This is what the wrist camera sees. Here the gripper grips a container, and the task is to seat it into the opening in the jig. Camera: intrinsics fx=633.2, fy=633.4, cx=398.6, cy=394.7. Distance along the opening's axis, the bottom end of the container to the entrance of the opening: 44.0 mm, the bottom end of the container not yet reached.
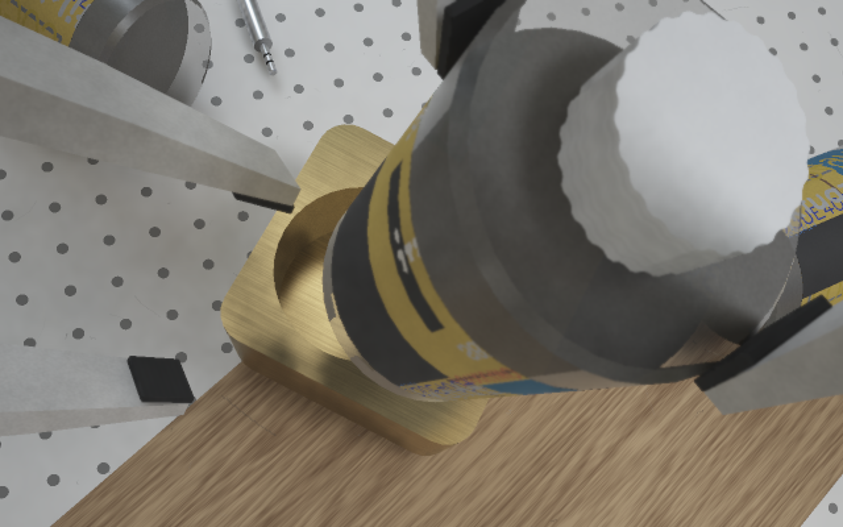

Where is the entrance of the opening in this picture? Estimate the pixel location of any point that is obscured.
(367, 272)
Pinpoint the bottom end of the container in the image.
(431, 289)
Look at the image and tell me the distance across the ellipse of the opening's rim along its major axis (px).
185
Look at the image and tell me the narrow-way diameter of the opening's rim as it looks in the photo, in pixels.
173
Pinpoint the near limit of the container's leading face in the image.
(398, 388)
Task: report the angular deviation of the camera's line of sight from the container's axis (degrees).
24.2
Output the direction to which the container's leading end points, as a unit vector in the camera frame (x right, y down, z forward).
[-0.31, 0.04, 0.95]
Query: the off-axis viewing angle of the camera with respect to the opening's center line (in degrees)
21.8
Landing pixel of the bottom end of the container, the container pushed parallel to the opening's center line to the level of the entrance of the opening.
(409, 334)
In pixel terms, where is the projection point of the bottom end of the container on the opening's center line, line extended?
(379, 213)
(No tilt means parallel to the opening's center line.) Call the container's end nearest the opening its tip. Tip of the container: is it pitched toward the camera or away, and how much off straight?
Away, 4.1°
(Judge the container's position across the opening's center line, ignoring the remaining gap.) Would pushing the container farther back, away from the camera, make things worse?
No
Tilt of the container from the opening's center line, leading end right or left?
Left
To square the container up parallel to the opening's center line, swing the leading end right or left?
Right
